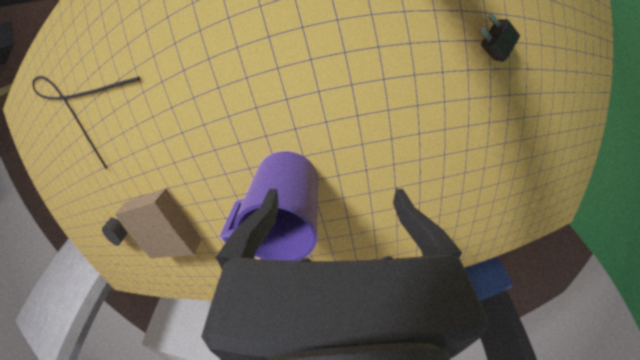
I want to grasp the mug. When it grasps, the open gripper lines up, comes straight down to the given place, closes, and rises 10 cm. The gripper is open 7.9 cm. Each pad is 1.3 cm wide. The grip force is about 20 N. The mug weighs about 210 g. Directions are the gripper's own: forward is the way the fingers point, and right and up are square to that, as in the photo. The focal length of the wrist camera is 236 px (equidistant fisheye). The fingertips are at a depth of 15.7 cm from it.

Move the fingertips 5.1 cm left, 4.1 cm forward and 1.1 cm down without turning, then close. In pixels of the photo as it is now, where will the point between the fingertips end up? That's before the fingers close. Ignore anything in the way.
(273, 178)

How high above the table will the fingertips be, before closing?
6.3 cm

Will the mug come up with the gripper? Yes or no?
No
